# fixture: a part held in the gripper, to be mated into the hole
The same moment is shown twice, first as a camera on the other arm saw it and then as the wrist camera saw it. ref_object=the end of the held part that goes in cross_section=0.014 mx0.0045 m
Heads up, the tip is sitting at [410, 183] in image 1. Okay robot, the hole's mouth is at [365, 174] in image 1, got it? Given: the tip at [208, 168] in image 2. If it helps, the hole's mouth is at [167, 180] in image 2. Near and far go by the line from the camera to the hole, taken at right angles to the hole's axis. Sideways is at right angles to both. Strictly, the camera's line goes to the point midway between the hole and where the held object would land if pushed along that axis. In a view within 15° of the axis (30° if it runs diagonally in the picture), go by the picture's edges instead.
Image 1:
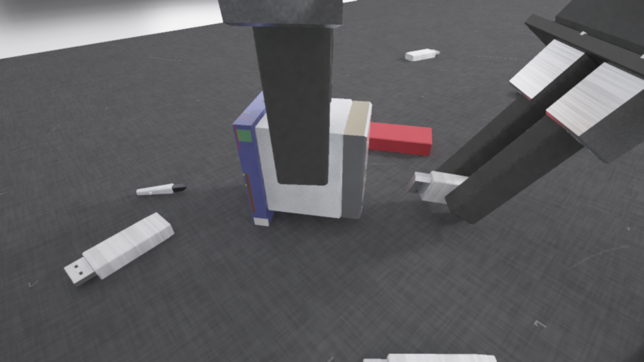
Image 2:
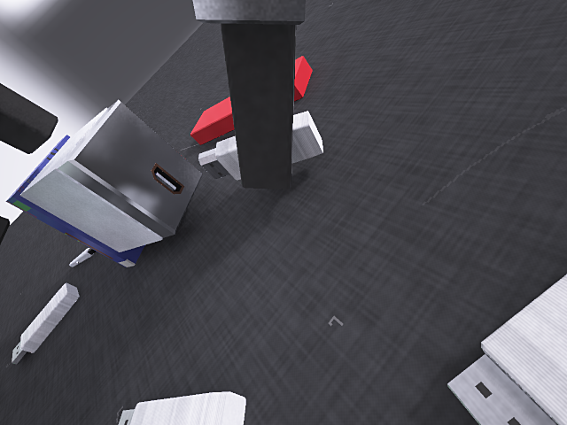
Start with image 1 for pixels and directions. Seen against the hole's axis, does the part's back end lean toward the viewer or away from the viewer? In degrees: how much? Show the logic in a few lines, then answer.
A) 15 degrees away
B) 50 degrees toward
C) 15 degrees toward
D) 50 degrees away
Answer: If it were straight, the part would be seen about 97° from end-on
It's seen about 112° from end-on
Its back end leans 112 - 97 = 15° away from the viewer, so its tip points toward the viewer
=> A
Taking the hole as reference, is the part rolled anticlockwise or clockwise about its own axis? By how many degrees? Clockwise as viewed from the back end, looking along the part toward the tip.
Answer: anticlockwise, 10 degrees
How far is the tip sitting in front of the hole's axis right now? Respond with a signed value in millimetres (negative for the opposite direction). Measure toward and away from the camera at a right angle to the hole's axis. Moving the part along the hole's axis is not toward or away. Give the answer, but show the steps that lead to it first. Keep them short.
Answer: Image 1: tip at [410, 183], hole at [365, 174]
Image 2: tip at [208, 168], hole at [167, 180]
Let g be the gap along the axis, d the offset away from image 1's camera, and s the offset downward in image 1
s ≈ 2.2 mm
In image 1 it looks 24.8 mm out along the axis: 1.0 g + 0.03 d = 24.8
In image 2 it looks 16.9 mm out along the axis: 0.63 g + 0.77 d - 0.1 s = 16.9
Solving: g = 24.7 mm, d = 2.0 mm
=> -2.0
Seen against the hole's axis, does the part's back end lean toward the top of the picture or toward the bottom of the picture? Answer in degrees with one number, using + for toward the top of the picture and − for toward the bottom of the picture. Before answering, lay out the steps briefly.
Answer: Tip at [410, 183]
20 mm back along its center line: [445, 188]
If it were straight, that would be at [449, 187]
The difference has a component of 2.2 px toward the bottom of the picture
At about 1.84 px/mm, that's 2.2 / 1.84 = 1.2 mm
Its back end leans asin(1.2 / 20) = 3° that way, so its tip points toward the top of the picture
=> -3
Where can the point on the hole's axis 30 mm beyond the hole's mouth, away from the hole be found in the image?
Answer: [421, 180]
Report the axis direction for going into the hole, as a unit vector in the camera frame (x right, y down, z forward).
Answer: [-0.98, -0.10, 0.16]
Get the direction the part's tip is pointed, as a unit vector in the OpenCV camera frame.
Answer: [-0.98, -0.15, -0.11]
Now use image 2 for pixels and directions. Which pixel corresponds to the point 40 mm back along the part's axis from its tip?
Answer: [296, 139]
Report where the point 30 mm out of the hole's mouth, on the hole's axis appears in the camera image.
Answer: [211, 160]
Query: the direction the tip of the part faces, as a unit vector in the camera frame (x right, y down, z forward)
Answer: [-0.92, 0.23, 0.33]
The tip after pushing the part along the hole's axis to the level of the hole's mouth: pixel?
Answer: [172, 184]
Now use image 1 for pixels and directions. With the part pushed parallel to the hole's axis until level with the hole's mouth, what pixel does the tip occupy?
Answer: [365, 178]
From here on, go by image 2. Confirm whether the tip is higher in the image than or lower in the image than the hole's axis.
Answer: lower
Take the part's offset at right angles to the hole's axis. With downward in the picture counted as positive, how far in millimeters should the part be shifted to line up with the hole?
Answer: -2.4 mm
